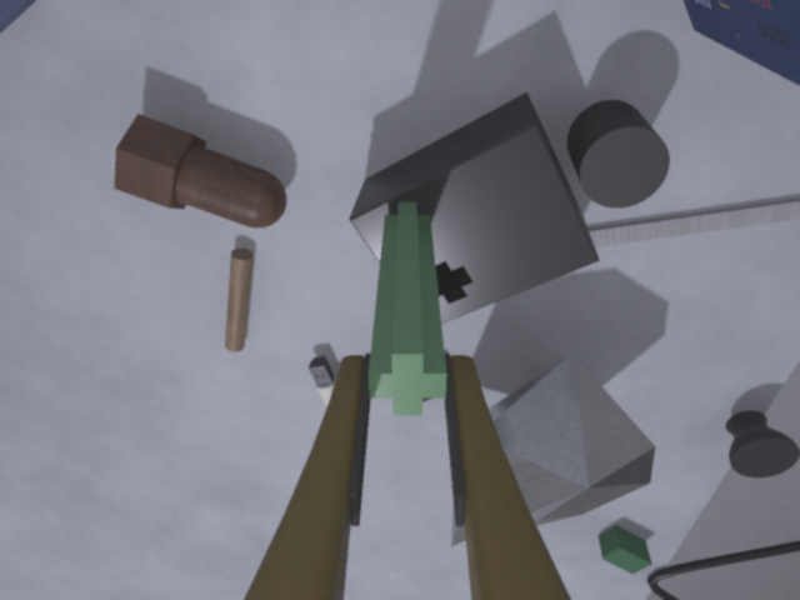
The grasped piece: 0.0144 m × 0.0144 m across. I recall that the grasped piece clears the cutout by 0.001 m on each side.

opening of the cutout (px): x=447, y=283
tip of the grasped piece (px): x=407, y=223
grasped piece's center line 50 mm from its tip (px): x=407, y=300
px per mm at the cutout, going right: 2.9
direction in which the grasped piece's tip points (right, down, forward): [0.00, -0.48, 0.88]
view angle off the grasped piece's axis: 21 degrees
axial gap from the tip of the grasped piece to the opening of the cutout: 3.2 mm
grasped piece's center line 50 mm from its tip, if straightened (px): x=387, y=318
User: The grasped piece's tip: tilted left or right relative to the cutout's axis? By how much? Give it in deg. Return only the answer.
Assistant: left, 5 degrees
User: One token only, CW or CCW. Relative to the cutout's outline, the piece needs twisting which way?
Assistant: CCW
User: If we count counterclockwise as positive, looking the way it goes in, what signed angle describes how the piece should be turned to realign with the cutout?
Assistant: 30°
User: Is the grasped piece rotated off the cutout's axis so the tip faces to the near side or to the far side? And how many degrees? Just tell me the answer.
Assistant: far side, 7 degrees
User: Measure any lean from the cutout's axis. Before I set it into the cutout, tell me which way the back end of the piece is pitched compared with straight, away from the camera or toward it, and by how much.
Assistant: Toward the camera by 7°
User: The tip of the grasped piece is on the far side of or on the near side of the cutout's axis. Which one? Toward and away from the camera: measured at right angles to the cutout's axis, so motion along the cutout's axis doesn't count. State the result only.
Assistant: near side
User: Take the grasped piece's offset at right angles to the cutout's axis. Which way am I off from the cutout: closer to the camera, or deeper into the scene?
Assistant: Closer to the camera.
